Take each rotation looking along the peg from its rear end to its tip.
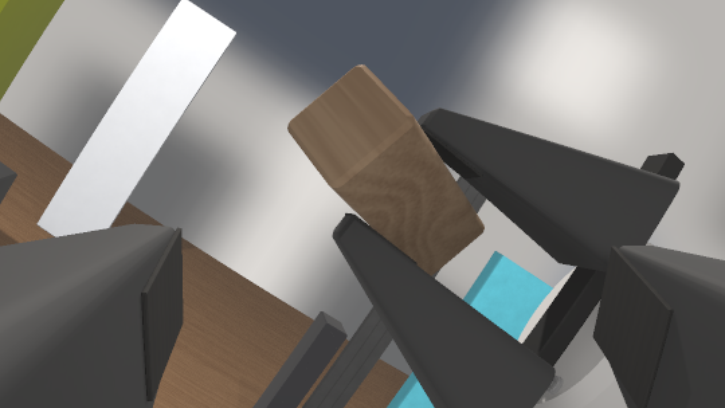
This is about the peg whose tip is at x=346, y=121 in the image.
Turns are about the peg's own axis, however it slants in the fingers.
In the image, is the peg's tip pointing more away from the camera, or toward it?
Toward

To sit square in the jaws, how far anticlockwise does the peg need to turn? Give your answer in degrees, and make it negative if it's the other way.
-15
